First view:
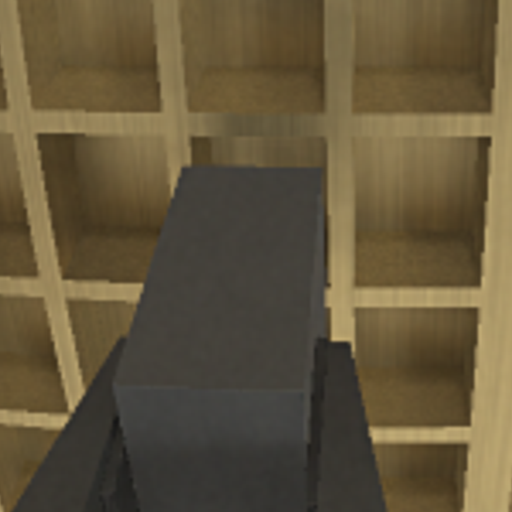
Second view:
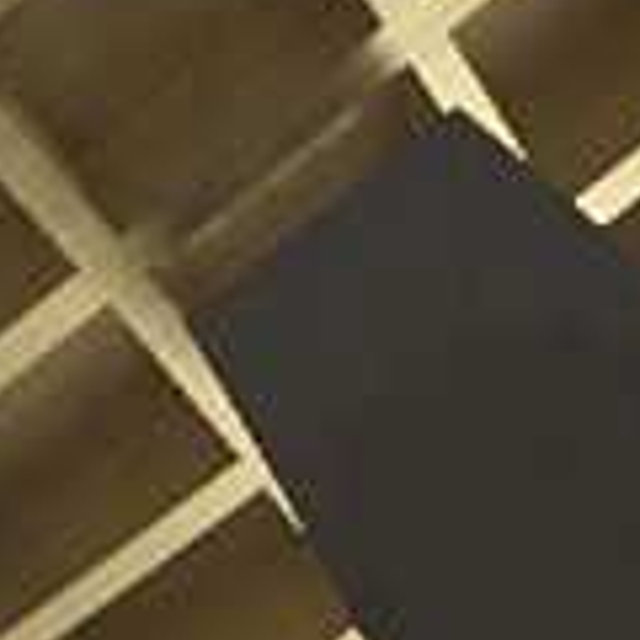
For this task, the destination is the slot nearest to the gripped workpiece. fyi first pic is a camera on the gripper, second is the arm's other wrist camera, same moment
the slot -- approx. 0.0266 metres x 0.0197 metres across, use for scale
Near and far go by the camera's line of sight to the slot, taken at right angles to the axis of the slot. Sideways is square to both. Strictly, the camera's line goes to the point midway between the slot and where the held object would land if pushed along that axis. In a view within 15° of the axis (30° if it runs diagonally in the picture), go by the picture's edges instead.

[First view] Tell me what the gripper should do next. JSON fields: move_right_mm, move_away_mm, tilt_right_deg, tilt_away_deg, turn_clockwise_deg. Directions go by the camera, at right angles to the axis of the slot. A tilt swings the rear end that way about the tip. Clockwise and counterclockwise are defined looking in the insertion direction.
{"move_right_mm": -0.1, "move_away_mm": 0.1, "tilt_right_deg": 0, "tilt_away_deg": 0, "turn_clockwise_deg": 0}
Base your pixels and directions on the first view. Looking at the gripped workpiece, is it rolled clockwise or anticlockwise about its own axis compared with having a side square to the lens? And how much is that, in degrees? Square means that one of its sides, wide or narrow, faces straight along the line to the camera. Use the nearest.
anticlockwise, 11°
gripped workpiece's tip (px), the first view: (257,245)
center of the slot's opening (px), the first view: (262,215)
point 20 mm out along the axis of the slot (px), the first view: (247,296)
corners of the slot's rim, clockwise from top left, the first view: (189,135), (326,136), (330,288), (204,285)
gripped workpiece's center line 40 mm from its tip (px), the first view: (223,446)
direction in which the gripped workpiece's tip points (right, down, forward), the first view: [0.00, -0.39, 0.92]
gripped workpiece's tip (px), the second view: (383,300)
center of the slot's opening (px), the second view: (343,255)
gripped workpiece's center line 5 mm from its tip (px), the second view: (409,331)
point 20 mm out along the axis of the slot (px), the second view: (445,377)
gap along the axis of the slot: 8.1 mm
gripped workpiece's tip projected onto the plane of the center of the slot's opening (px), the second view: (345,255)
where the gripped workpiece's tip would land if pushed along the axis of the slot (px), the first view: (262,214)
